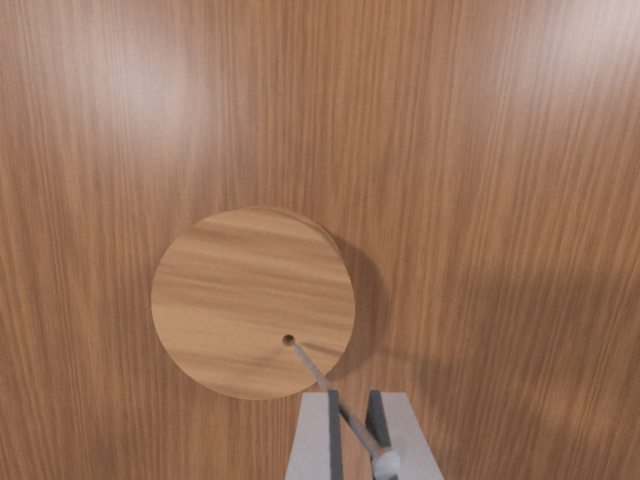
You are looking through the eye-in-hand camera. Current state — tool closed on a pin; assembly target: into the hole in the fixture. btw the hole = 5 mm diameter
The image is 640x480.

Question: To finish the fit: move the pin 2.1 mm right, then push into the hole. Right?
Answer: Not yet. That move goes the wrong way. Tilt the pin's back end 20.2° left and 13.9° away from the camera, pivoting on its tip. Shift the pin 2.1 mm left. Then push it straight in.
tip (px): (293, 343)
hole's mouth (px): (288, 340)
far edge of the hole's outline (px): (287, 346)
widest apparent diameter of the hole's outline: 13 px
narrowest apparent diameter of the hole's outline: 12 px
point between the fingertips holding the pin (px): (352, 405)
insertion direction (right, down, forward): [0.00, -0.18, 0.98]
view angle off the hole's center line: 32.2°
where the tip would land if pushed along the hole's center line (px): (294, 339)
